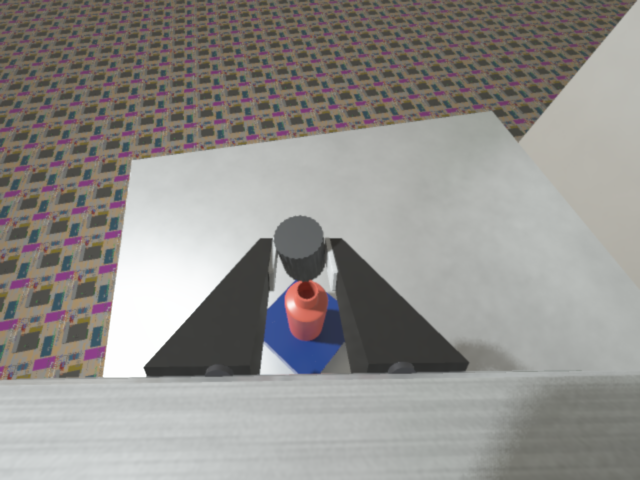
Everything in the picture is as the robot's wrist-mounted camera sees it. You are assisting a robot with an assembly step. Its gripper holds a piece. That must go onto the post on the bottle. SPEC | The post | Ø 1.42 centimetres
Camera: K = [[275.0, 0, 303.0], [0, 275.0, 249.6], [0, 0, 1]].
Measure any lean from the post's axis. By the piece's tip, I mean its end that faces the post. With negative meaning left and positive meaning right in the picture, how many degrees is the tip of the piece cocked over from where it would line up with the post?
6°
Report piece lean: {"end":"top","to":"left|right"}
{"end":"top","to":"left"}
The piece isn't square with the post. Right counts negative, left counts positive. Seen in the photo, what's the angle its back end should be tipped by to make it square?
-6°
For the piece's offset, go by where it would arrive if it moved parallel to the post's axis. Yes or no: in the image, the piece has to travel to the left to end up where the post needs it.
No
